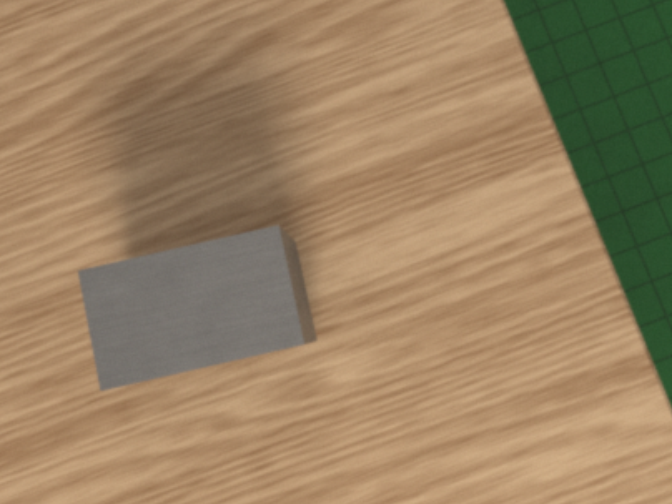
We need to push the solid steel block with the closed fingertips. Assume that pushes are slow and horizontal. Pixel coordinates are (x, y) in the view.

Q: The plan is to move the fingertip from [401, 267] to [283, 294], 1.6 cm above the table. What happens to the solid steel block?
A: It slides along with almost no turn.
